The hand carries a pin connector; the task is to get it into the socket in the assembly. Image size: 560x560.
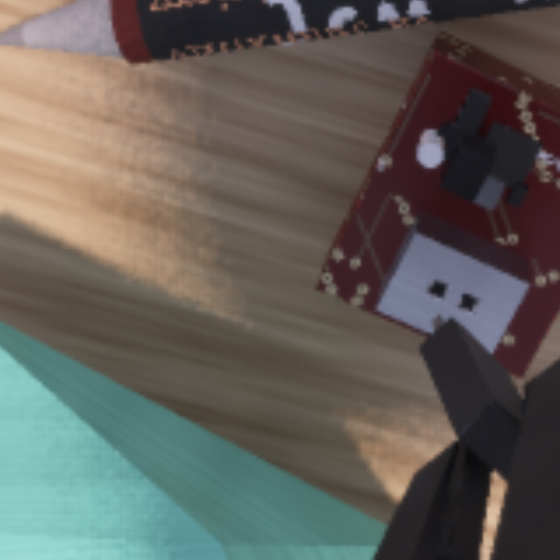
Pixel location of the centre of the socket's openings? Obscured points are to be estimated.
(453, 297)
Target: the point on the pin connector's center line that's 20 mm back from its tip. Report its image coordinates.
(478, 389)
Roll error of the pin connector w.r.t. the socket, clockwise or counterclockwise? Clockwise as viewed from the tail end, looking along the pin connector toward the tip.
Clockwise
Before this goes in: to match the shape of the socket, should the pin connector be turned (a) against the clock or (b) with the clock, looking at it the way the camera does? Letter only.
a
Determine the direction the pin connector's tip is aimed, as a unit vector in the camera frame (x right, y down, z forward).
[-0.28, -0.23, 0.93]
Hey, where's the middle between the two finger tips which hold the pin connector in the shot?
(509, 417)
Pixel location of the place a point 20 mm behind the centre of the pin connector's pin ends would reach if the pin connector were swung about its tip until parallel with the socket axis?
(444, 400)
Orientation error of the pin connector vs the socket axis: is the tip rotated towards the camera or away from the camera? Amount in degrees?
Away, 5°
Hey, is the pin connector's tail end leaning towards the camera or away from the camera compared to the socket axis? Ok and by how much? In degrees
Towards, 5°
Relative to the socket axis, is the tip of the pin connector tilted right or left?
Left
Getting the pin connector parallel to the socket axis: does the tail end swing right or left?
Left
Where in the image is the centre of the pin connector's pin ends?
(450, 332)
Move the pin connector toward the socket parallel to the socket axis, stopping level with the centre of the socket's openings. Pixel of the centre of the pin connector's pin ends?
(453, 299)
